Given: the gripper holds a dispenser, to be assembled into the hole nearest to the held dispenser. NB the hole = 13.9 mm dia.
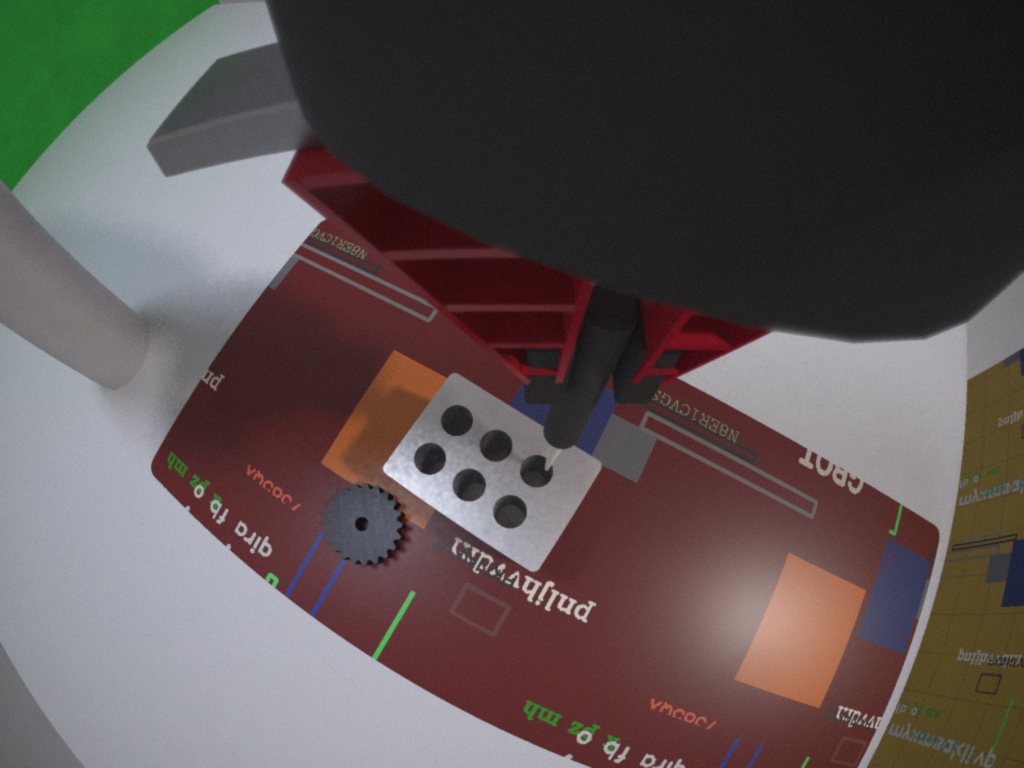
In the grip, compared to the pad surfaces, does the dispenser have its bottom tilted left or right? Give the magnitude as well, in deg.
Left, 3°
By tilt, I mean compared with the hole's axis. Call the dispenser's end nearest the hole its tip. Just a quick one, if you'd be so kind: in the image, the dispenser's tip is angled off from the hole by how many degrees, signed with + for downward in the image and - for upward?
+6°
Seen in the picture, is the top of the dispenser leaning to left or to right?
right
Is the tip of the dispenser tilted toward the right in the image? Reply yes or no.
no
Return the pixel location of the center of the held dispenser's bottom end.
[546, 468]
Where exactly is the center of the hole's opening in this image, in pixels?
[536, 471]
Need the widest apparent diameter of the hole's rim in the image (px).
33 px
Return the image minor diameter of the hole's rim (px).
33 px
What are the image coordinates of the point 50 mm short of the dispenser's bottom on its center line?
[566, 420]
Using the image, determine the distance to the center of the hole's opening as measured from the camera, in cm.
19.4 cm
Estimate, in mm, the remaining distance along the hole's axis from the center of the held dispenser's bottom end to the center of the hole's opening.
Hard to tell from nearly end-on: probably 0 to 18 mm. A look from the side would settle it.
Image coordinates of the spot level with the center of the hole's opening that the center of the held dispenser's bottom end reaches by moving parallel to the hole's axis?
[545, 472]
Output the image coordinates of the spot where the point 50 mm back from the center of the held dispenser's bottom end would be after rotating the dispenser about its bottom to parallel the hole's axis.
[558, 437]
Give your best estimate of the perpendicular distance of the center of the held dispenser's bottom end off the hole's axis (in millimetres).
4 mm
